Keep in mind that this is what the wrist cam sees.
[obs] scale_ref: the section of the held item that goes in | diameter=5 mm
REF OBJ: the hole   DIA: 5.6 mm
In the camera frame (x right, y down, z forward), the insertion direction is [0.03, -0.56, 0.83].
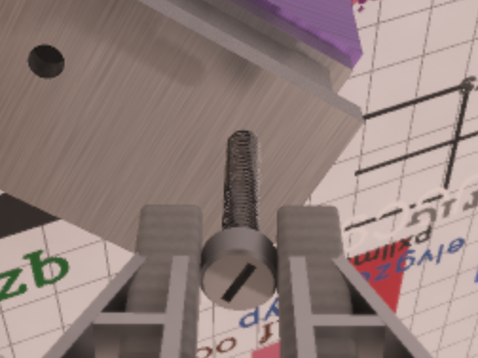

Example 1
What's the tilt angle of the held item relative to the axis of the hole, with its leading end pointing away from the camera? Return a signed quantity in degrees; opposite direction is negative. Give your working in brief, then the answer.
If it were straight, the held item would be seen about 29° from end-on
It's seen about 31° from end-on
Its back end leans 31 - 29 = 2° away from the camera, so its leading end points toward the camera
=> -2

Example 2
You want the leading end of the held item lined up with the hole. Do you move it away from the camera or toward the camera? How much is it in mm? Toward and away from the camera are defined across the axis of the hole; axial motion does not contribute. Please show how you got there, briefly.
Leading end at x=243, y=143, hole at x=46, y=61
Gap along the axis ≈ 11.8 mm
Pushed straight in, it lands at x=243, y=106
Its miss has a component of 7.4 px away from the camera
Scale that way ≈ 5.97 px/mm
Offset = 7.4 / 5.97 = 1.2 mm
=> toward, 1.2 mm

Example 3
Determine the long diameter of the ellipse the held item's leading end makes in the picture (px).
33 px

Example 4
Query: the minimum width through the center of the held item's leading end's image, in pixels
28 px

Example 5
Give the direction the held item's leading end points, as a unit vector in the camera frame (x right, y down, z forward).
[0.05, -0.60, 0.80]

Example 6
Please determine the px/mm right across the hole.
6.7

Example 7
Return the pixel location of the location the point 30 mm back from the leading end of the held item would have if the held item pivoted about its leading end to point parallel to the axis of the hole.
x=243, y=262
